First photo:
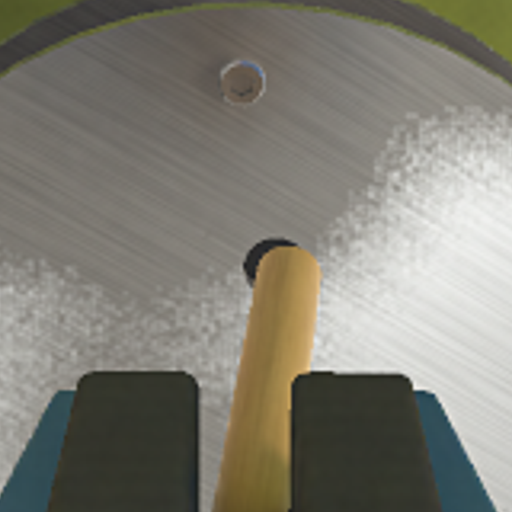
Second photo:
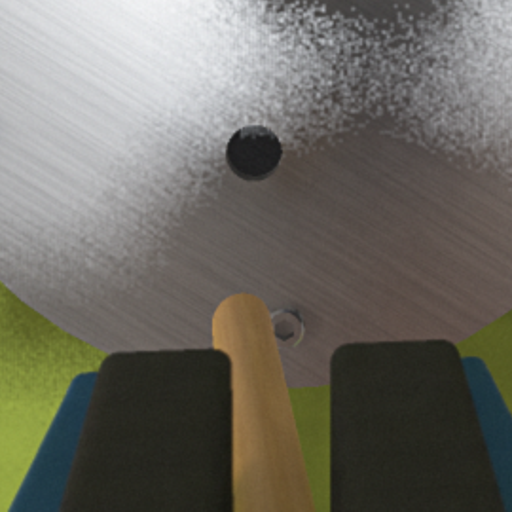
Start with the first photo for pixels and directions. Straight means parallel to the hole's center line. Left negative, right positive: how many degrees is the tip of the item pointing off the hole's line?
7.9°
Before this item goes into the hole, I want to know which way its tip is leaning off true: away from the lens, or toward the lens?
Toward the lens
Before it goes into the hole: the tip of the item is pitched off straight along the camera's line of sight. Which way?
Toward the lens
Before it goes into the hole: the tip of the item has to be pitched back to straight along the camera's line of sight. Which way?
Away from the lens
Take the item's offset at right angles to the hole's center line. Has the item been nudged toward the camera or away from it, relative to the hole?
Toward it
